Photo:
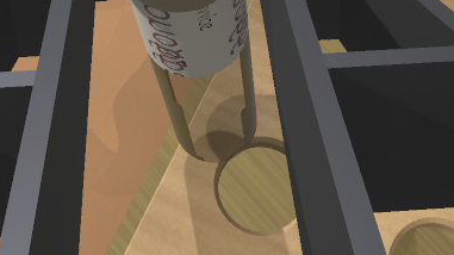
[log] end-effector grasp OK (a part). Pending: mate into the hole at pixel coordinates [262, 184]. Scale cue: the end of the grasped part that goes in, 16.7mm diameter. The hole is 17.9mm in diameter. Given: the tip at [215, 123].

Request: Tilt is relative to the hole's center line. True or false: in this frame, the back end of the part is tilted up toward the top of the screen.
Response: True
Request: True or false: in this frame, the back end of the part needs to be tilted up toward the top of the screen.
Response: False
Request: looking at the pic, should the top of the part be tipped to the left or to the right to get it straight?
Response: right
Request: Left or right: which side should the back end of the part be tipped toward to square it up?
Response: Right
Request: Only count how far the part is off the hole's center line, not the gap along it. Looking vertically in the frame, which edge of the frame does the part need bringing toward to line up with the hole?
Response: The bottom edge
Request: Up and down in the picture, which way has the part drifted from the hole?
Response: Up
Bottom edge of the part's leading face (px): [215, 159]
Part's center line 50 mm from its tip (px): [192, 12]
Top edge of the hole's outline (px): [261, 140]
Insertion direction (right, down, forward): [-0.02, 0.49, 0.87]
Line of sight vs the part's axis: 20°
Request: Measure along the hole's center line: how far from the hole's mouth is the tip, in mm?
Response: Hard to tell from nearly end-on: roughly 0 to 20 mm. A look from the side would help.
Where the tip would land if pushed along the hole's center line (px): [215, 130]
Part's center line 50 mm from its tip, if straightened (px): [221, 26]
